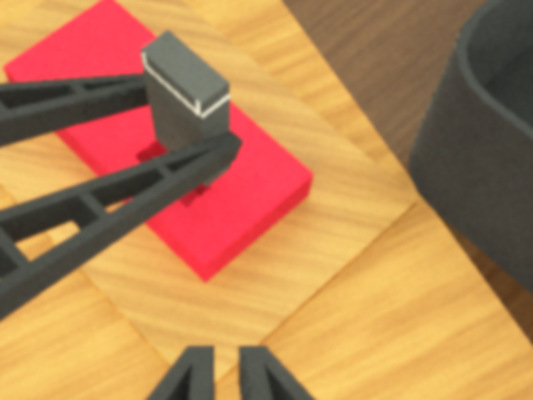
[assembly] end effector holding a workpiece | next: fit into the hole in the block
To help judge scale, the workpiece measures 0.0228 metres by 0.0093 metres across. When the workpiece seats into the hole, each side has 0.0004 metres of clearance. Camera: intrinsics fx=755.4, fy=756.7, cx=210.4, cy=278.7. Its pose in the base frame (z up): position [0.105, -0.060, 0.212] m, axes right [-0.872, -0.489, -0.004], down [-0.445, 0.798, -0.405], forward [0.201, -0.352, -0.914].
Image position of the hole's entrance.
(172, 171)

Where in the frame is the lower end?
(192, 153)

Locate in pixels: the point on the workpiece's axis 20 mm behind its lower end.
(188, 109)

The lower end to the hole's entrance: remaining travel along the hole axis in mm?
11 mm

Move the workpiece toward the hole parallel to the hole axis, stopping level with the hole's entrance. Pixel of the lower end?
(193, 172)

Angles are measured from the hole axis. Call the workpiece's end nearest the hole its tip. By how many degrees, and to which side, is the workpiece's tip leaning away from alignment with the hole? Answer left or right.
2 degrees, right

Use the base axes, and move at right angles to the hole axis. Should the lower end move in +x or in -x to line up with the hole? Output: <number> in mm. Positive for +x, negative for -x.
6

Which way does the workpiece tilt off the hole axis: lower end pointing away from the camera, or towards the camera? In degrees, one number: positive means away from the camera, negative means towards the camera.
-1

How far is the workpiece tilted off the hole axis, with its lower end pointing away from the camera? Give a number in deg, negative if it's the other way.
-1

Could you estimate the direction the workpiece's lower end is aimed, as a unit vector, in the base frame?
[-0.03, 0.00, -1.00]

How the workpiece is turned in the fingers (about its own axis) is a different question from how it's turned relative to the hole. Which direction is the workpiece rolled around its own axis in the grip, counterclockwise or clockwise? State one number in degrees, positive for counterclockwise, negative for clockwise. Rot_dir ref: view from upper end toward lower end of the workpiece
0

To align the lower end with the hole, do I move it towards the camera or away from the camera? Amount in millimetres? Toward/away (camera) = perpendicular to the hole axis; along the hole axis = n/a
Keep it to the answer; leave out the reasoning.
1 mm away

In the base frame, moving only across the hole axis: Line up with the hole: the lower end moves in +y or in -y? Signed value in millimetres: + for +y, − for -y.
3

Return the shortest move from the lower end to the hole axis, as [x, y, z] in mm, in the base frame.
[5.8, 2.7, 0.0]

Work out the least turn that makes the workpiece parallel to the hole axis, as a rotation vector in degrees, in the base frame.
[0, -2, 0]

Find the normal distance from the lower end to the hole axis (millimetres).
6
